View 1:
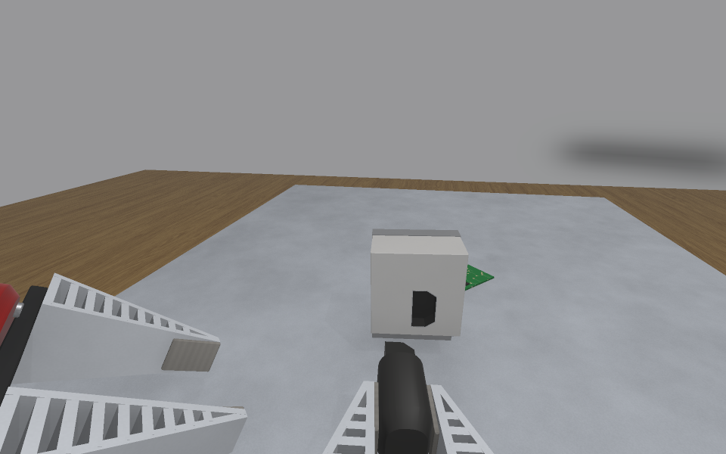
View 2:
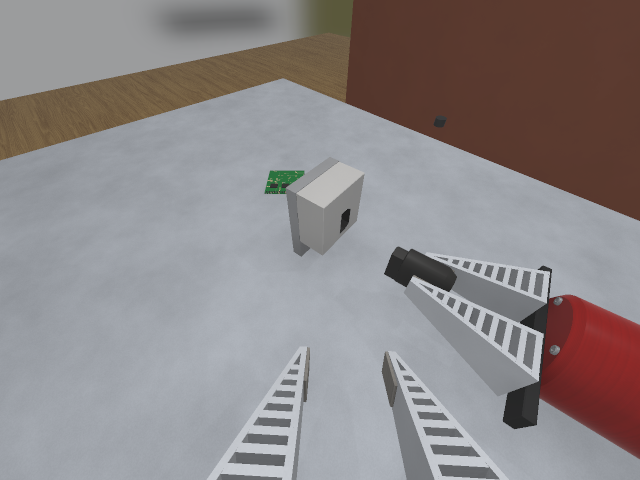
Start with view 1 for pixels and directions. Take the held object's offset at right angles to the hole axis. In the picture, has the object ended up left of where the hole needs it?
Yes

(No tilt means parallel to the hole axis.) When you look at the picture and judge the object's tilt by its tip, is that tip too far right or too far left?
The tip is too far left.

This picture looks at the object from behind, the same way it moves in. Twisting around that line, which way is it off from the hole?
Clockwise.

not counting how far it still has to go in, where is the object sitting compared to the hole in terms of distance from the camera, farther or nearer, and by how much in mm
nearer, 7.5 mm

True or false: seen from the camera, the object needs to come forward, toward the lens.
False

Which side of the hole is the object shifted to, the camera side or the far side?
The camera side, 7.5 mm.
